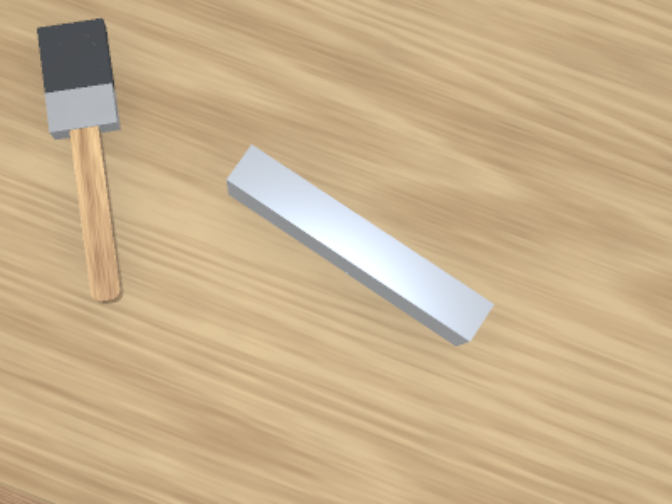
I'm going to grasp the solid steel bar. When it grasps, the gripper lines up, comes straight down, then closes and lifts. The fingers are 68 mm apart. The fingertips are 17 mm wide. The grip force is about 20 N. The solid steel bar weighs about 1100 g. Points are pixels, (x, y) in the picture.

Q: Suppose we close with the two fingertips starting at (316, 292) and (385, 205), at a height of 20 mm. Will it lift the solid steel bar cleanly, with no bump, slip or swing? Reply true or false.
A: true
